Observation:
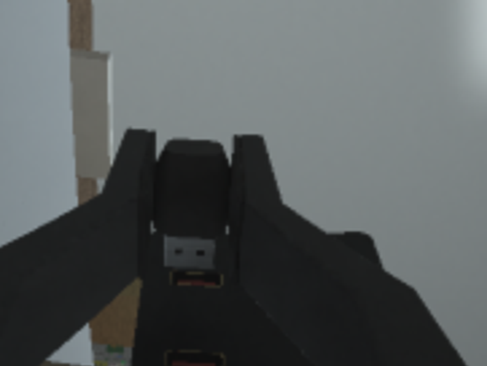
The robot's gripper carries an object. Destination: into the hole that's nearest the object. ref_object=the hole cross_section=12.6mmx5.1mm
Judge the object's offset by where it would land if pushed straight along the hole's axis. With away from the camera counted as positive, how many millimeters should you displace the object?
4.3 mm
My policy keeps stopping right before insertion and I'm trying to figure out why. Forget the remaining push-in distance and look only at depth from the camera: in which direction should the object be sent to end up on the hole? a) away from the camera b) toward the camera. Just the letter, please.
a
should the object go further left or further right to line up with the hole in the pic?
further right
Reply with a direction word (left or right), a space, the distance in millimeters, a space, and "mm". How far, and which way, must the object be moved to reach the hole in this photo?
right 2.1 mm
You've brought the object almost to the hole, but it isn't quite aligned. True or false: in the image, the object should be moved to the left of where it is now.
False
